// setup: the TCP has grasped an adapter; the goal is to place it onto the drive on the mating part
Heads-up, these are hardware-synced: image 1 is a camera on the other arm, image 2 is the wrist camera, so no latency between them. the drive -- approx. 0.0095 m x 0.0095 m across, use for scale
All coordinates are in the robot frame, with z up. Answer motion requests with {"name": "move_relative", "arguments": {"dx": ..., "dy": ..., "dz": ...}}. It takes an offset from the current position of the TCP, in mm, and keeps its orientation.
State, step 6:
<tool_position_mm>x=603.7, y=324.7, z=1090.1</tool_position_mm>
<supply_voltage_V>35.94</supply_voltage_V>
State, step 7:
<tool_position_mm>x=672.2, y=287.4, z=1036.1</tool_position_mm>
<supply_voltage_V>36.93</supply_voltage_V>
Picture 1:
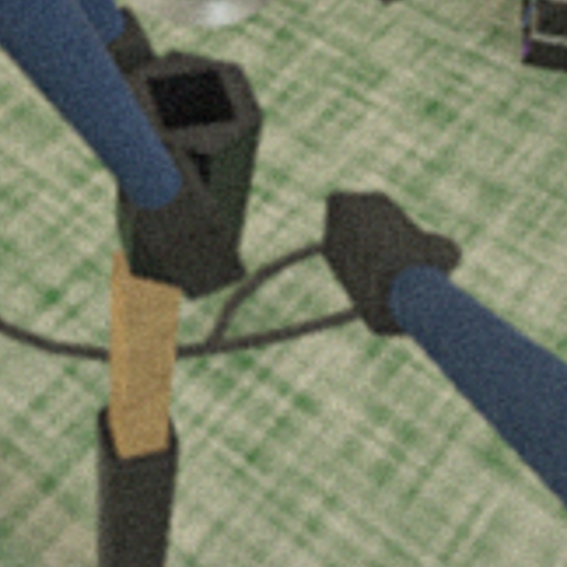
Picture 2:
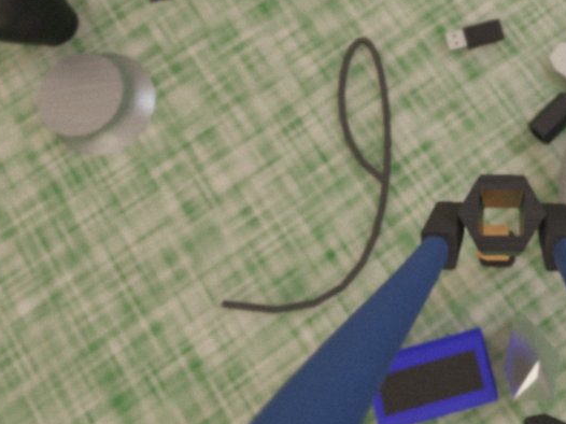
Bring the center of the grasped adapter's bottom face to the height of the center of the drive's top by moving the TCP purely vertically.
{"name": "move_relative", "arguments": {"dx": 0.0, "dy": 0.0, "dz": -9.6}}
